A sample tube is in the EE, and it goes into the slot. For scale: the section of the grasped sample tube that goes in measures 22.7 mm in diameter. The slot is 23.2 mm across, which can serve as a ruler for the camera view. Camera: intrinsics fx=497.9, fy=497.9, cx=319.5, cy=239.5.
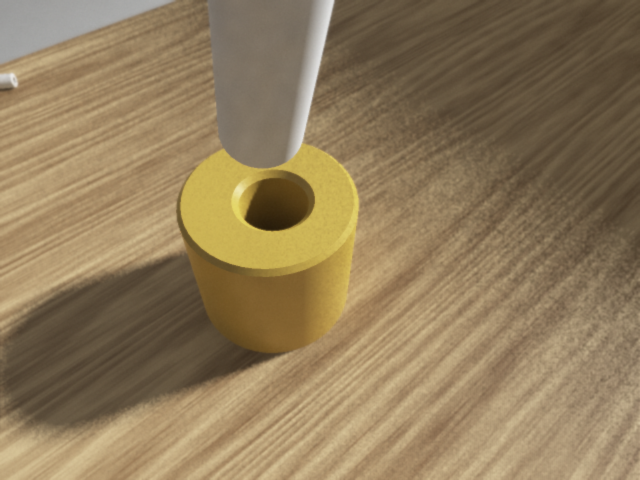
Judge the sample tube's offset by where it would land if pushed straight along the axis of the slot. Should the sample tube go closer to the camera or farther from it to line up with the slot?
Farther
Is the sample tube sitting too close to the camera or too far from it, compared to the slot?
Too close
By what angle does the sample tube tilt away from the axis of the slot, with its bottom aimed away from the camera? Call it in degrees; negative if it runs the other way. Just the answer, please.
+18.2
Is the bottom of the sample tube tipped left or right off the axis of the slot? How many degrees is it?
left, 5.0°
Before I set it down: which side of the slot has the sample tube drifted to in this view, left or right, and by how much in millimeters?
Left, 2.0 millimeters
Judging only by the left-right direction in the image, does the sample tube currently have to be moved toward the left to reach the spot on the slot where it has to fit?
No
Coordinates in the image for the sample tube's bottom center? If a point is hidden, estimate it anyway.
(261, 132)
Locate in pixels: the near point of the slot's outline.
(275, 227)
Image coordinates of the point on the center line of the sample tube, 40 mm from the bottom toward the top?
(268, 24)
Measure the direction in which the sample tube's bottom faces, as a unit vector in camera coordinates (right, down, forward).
[-0.15, 0.32, 0.93]
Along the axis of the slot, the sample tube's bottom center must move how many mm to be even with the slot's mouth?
31.8 mm
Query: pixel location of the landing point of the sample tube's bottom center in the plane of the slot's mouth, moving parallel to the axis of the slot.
(267, 208)
